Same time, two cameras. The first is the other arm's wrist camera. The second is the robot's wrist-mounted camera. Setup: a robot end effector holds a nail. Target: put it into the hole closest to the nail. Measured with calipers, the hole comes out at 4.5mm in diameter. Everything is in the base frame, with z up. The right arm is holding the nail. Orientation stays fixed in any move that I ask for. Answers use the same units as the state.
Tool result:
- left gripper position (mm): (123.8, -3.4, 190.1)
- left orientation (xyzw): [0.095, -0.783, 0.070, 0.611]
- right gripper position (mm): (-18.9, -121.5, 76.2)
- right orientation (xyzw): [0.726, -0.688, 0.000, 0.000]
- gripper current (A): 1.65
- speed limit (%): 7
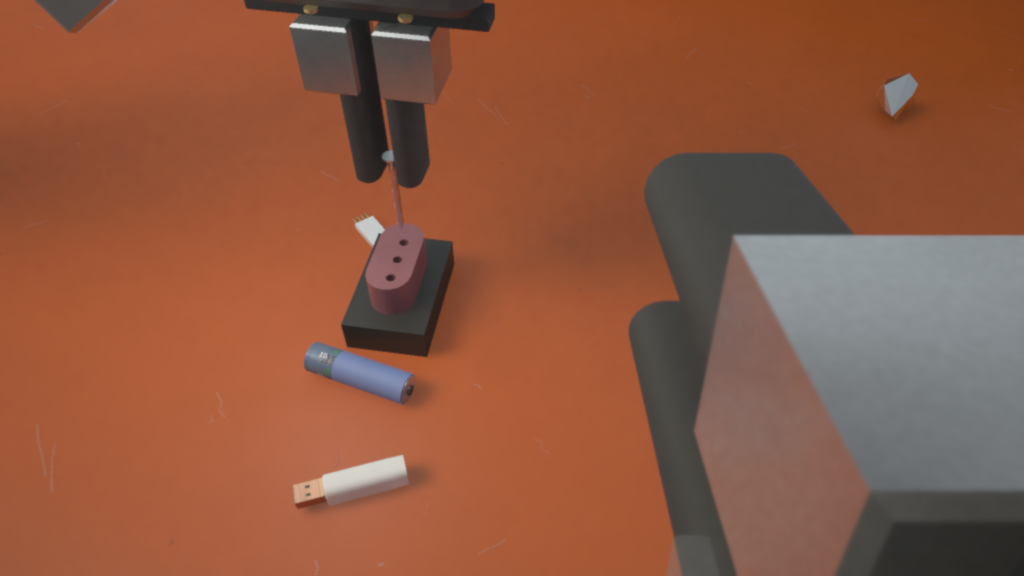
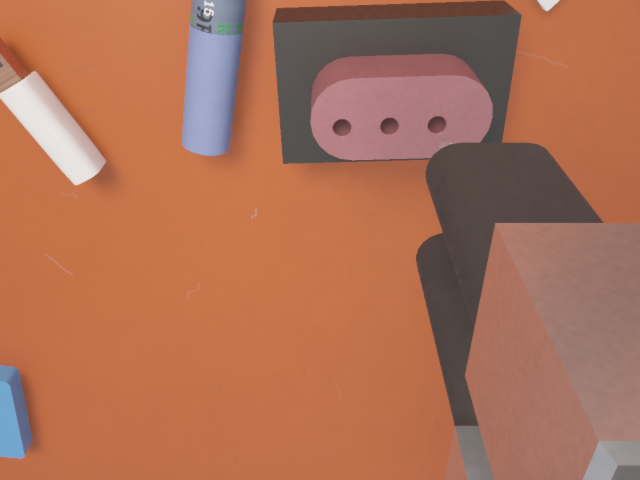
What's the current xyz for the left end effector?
(123.8, -3.4, 190.1)
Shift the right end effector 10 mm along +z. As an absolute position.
(-18.9, -121.5, 86.2)
